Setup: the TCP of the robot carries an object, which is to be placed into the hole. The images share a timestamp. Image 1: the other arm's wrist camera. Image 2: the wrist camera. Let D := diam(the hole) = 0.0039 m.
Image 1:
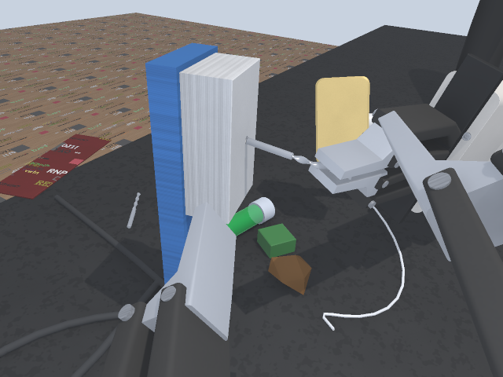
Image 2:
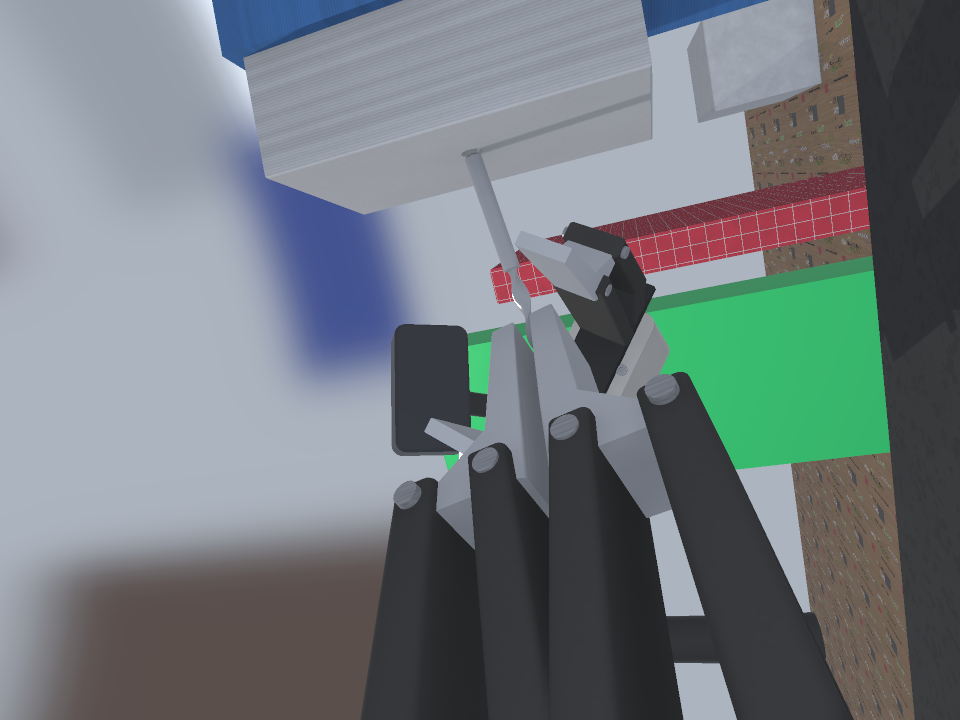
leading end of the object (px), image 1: [246, 140]
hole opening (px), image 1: [246, 140]
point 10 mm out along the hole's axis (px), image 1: [265, 143]
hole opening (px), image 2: [471, 152]
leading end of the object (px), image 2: [472, 155]
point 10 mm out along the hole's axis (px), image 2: [480, 201]
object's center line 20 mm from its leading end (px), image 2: [504, 247]
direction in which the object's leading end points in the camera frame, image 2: [-0.33, -0.94, -0.02]
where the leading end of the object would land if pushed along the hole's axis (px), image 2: [471, 153]
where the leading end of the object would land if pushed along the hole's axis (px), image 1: [246, 140]

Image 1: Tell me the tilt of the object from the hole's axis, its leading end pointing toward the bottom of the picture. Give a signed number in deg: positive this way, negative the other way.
-9.1

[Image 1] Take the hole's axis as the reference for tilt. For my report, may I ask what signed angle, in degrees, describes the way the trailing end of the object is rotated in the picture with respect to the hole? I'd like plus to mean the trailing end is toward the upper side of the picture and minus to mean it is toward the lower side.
-9.1°

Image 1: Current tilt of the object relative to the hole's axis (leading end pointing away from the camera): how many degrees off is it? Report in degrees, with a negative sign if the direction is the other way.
-0.8

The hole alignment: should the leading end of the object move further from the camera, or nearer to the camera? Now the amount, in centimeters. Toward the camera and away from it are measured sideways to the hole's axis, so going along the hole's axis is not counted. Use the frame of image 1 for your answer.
0.07 cm further
